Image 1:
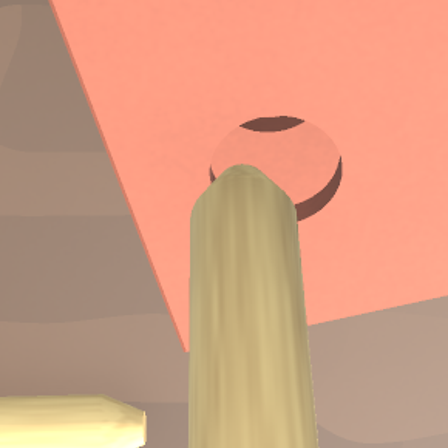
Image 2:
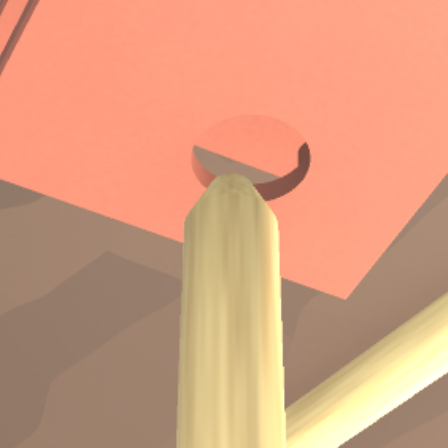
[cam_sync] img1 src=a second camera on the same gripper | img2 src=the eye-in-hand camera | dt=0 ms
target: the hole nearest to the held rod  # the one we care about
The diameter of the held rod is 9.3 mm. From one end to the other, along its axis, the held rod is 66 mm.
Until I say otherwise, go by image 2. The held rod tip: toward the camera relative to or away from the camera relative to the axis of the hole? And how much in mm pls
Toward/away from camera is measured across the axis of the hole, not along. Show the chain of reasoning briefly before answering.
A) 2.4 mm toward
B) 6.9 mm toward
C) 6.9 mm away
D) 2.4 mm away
Image 2: leading end at x=231, y=189, hole at x=250, y=159
Image 1: leading end at x=242, y=184, hole at x=276, y=171
Let g be the gap along the axis, d the offset away from image 2's camera, and s the offset to the right in image 2
s ≈ -2.0 mm
In image 2 it looks 2.9 mm out along the axis: 0.68 g + 0.74 d + 0.01 s = 2.9
In image 1 it looks -3.1 mm across the axis (right is positive): -0.79 d + 0.61 s = -3.1
Solving: g = 1.7 mm, d = 2.4 mm
=> D
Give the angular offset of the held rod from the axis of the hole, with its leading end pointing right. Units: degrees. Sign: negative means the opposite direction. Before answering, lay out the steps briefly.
Leading end at x=231, y=189
30 mm back along its center line: x=231, y=432
If it were straight, that would be at x=231, y=432
The difference has a component of 0.0 px left
At about 11.68 px/mm, that's 0.0 / 11.68 = 0.0 mm
Its tail end leans asin(0.0 / 30) = 0° that way
=> 0
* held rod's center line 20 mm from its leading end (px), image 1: x=248, y=329
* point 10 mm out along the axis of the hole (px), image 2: x=251, y=230
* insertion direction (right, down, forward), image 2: [0.00, -0.62, 0.78]
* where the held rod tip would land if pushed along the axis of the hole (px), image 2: x=231, y=177
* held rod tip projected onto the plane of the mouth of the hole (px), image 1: x=241, y=173
